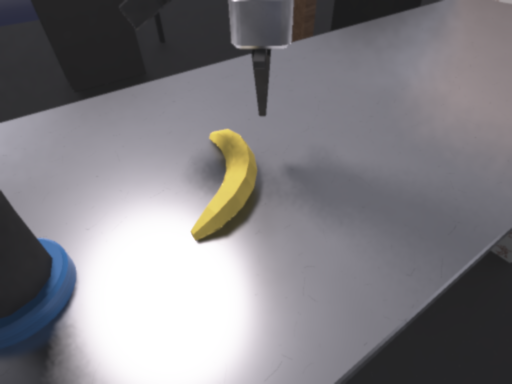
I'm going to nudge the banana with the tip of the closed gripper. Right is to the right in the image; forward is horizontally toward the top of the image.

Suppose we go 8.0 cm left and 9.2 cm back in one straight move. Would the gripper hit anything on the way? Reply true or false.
false
